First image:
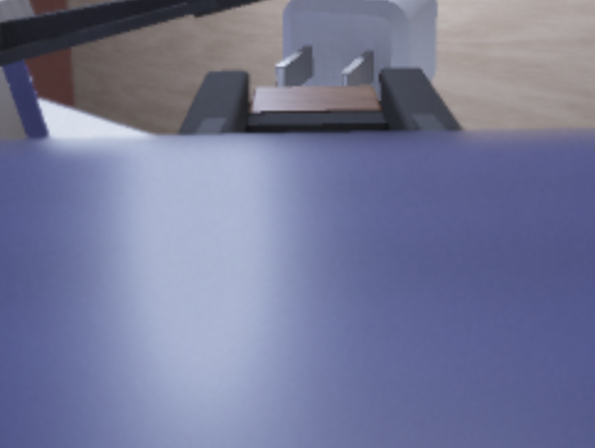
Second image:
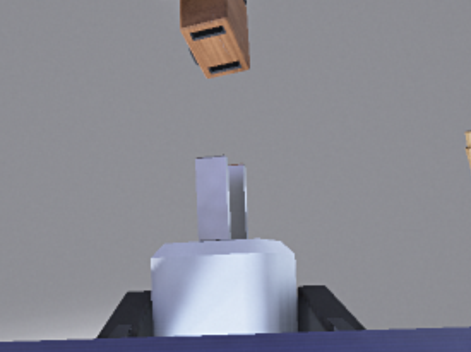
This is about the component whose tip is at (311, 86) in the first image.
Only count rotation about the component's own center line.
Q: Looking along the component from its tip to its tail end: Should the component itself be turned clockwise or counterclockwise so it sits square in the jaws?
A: counterclockwise
